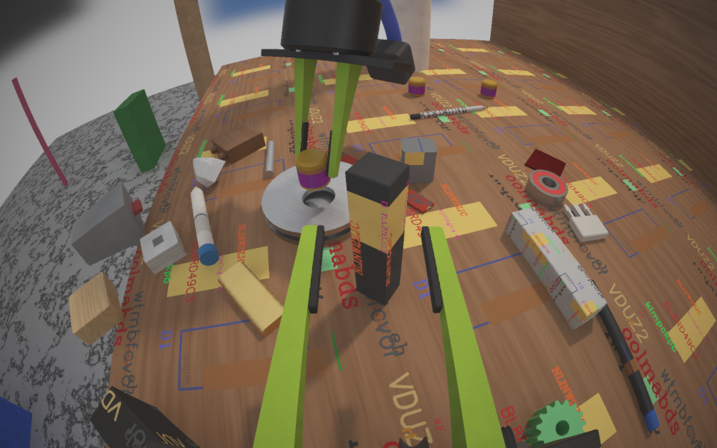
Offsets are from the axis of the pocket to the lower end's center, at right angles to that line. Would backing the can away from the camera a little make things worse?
Yes
